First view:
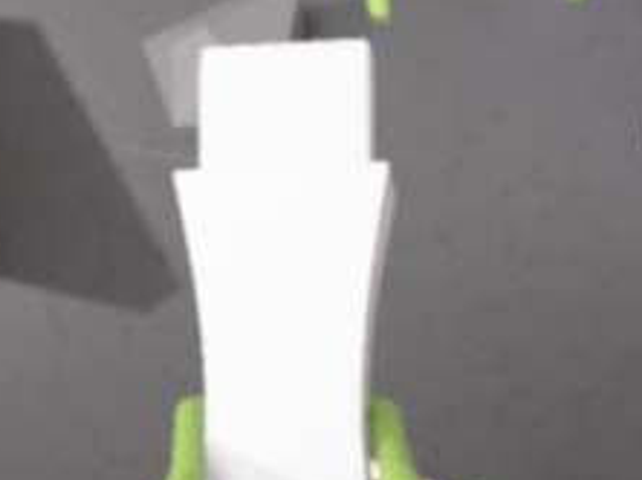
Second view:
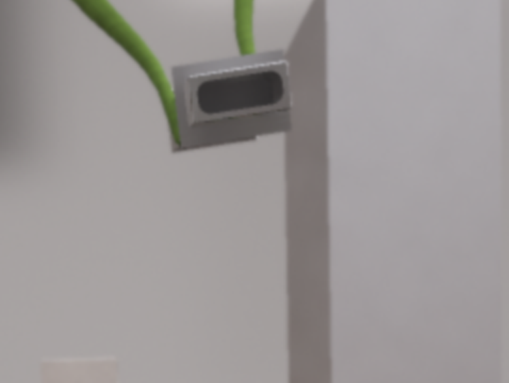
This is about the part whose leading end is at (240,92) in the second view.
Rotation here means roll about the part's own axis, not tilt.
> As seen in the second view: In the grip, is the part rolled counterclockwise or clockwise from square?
Clockwise
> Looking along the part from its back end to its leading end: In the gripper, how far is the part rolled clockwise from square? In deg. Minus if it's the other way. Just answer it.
-10
